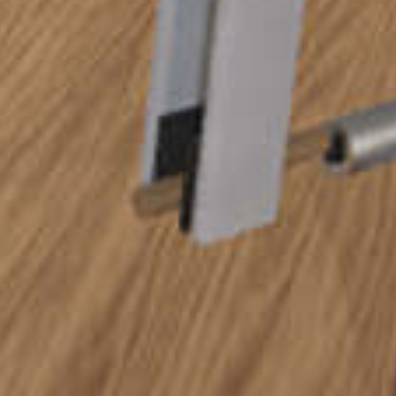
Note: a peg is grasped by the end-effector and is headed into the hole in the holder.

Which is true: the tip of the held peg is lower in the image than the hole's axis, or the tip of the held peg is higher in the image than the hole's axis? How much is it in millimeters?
Higher, 2.9 mm

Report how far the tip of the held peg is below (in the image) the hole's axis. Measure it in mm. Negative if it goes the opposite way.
-2.9

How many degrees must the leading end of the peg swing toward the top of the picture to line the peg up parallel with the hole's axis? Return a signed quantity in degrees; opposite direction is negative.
-1

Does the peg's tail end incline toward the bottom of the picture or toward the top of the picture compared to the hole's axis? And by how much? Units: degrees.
Down, 1°

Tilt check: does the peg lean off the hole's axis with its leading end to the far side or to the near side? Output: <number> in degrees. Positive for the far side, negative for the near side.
3

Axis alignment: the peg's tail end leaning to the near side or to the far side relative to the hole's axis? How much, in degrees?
Near side, 3°

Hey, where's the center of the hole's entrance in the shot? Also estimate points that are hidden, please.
[332, 150]

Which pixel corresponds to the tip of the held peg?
[320, 139]

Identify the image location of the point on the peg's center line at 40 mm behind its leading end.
[168, 194]

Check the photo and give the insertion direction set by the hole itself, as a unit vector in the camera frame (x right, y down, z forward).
[0.69, -0.12, 0.72]

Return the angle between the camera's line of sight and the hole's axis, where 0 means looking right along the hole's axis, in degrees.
51°

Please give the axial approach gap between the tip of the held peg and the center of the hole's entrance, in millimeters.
2.8 mm
